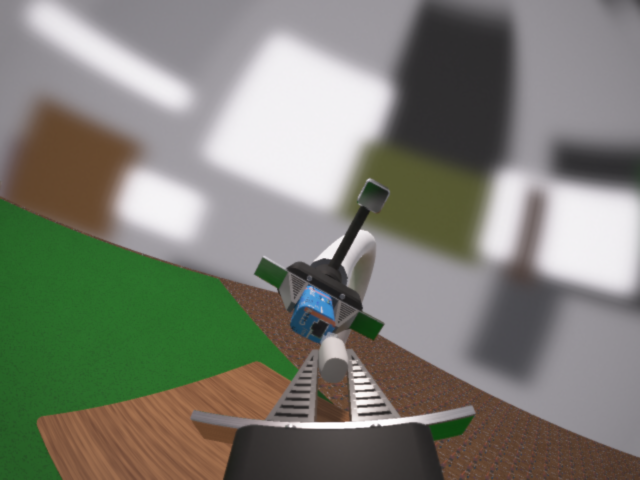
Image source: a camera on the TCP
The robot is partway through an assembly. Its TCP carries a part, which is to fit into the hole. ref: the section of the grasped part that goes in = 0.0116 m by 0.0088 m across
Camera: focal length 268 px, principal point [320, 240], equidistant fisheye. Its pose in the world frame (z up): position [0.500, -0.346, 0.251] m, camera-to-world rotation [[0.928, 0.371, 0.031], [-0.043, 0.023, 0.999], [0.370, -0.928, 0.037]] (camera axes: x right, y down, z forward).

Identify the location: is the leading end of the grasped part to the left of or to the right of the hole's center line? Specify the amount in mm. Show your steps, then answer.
Tip at [329, 340], hole at [320, 329]
Gap along the axis ≈ 6.9 mm
Pushed straight in, it lands at [329, 336]
Its miss has a component of 8.9 px to the right
Scale that way ≈ 1.47 px/mm
Offset = 8.9 / 1.47 = 6.1 mm
So: right, 6.1 mm

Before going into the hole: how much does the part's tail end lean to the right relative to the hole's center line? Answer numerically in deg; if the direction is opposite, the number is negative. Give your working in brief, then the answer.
Tip at [329, 340]
30 mm back along its center line: [333, 361]
If it were straight, that would be at [331, 363]
The difference has a component of 1.3 px to the right
At about 1.8 px/mm, that's 1.3 / 1.8 = 0.7 mm
Its tail end leans asin(0.7 / 30) = 1° that way, so its tip points to the left
So: 1

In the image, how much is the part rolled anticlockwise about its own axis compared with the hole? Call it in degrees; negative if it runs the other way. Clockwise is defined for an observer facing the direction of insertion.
9

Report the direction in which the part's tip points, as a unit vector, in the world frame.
[-0.01, 1.00, 0.06]

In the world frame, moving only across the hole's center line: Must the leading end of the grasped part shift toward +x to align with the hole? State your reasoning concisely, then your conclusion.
Move to the right ≈ -6.0 mm, along [0.91, -0.04, 0.42]
Move away from the viewer ≈ -5.9 mm, along [0.42, 0.09, -0.90]
x: -6.0 × 0.91 + -5.9 × 0.42 = -7.9 mm
So: no

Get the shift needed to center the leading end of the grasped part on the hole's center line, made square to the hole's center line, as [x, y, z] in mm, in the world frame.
[-8.0, -0.3, 2.8]

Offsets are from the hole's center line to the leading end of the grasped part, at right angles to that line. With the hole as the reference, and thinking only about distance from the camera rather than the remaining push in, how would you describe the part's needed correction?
Closer to the camera

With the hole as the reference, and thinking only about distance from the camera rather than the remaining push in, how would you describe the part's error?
Further from the camera than the target

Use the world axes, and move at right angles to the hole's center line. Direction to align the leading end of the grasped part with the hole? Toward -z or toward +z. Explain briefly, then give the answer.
Move to the right ≈ -6.0 mm, along [0.91, -0.04, 0.42]
Move away from the viewer ≈ -5.9 mm, along [0.42, 0.09, -0.90]
z: -6.0 × 0.42 + -5.9 × -0.9 = 2.8 mm
So: +z

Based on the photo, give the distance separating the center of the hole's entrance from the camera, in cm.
18.5 cm

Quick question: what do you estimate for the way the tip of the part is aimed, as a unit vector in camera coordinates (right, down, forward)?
[-0.03, -0.04, 1.00]
